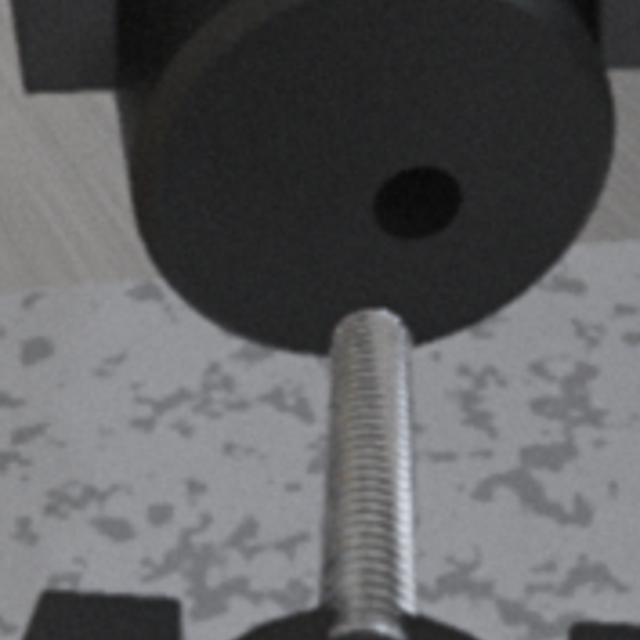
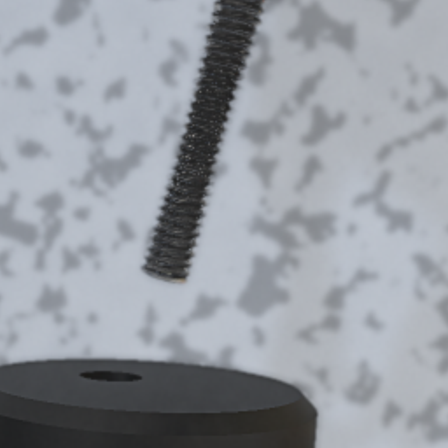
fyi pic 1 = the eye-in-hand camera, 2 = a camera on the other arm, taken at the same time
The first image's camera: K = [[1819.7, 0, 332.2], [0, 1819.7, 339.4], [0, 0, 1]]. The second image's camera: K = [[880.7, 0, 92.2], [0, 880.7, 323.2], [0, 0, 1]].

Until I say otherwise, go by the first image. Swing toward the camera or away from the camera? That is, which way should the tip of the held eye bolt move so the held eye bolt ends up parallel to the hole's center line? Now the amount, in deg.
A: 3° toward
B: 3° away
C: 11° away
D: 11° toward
D
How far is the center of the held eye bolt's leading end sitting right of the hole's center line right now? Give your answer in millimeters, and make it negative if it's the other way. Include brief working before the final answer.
Tip at (371, 342), hole at (417, 203)
Gap along the axis ≈ 11.0 mm
Pushed straight in, it lands at (344, 251)
Its miss has a component of 84.0 px left
Scale that way ≈ 12.99 px/mm
Offset = 84.0 / 12.99 = 6.5 mm
Answer: -6.5
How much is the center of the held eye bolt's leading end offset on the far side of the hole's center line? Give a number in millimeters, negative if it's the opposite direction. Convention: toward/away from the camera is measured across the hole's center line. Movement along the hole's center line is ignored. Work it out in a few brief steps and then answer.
The first image: tip at (371, 342), hole at (417, 203)
The second image: tip at (163, 276), hole at (111, 376)
Let g be the gap along the axis, d the offset away from the first image's camera, and s the offset to the right in the first image
s ≈ -6.5 mm
In the first image it looks 8.3 mm out along the axis: 0.62 g + 0.79 d + 0.03 s = 8.3
In the second image it looks 11.5 mm out along the axis: 0.99 g + 0.15 d - 0.05 s = 11.5
Solving: g = 11.0 mm, d = 2.1 mm
Answer: 2.1
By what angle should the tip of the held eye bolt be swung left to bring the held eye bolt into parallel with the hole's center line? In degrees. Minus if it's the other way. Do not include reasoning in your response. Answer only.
9
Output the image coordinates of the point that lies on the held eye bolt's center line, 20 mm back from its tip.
(368, 508)
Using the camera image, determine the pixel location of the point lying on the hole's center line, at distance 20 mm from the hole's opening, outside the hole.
(479, 374)
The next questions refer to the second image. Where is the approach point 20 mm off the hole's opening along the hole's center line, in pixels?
(119, 192)
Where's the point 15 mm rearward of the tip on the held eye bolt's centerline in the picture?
(200, 146)
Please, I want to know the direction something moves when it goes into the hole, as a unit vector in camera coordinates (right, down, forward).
[-0.04, 0.99, 0.10]
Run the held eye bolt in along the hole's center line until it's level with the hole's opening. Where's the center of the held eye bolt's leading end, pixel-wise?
(158, 372)
